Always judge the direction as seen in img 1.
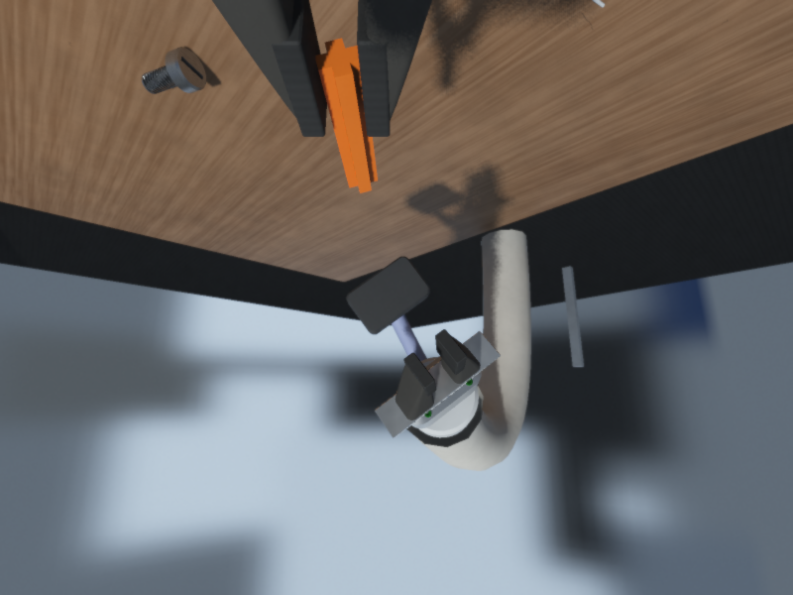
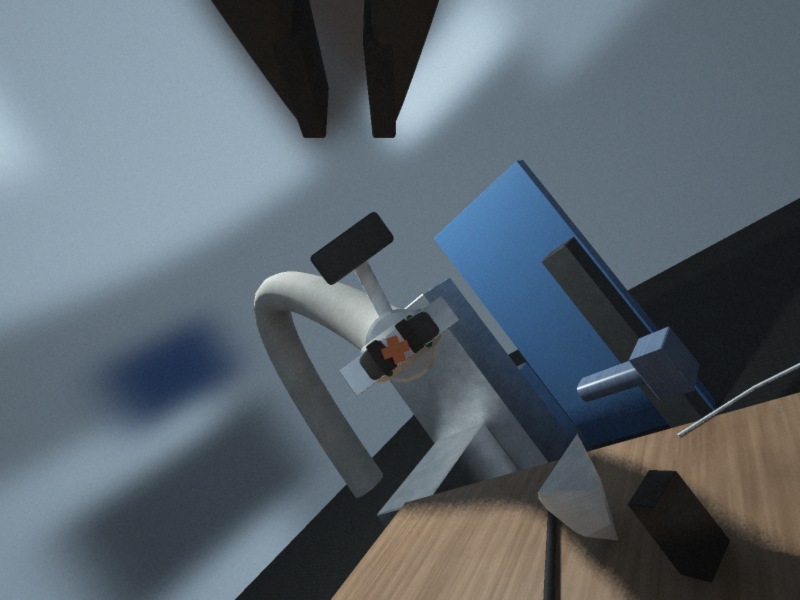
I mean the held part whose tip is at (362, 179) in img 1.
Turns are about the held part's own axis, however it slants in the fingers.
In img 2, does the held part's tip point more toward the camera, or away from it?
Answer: Toward

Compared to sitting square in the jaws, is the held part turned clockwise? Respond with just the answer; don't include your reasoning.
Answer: No

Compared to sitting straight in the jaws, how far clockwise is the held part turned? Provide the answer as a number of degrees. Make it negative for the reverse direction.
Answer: -15.7

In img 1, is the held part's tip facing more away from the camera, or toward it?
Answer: Away
